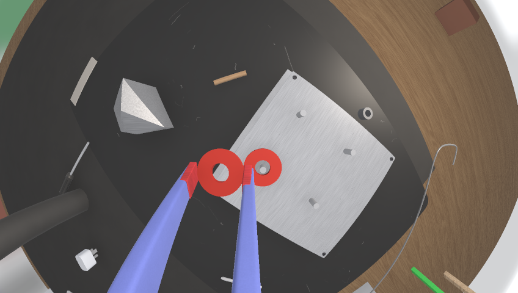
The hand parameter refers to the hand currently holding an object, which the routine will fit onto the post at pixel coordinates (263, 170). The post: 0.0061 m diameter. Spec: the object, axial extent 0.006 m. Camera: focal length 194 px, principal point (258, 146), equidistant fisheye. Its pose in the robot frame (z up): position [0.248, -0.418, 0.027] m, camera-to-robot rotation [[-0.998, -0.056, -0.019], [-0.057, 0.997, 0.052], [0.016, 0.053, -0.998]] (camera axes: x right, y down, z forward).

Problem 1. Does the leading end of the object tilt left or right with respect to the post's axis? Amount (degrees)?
Unclear from this view: somewhere between 14° left and 19° right. I'd look again from closer, or from another side.
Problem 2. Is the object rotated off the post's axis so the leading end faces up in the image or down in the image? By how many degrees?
Hard to tell from this view: probably between 3° up and 30° down. A closer look or another angle would help.
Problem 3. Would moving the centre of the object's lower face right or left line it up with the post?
Right
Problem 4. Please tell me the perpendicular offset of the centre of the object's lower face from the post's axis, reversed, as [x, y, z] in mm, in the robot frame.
[-35.3, 0.3, 0.0]
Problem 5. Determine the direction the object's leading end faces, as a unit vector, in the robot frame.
[-0.10, 0.06, -0.99]
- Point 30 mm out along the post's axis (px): (264, 176)
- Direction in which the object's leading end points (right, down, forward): [0.08, 0.02, 1.00]
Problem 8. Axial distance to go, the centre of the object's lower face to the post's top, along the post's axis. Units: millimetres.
Hard to tell when looking along the axis: about 8 to 27 mm. A look from the side would help.
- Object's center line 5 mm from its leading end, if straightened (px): (220, 173)
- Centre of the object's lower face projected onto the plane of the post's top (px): (225, 167)
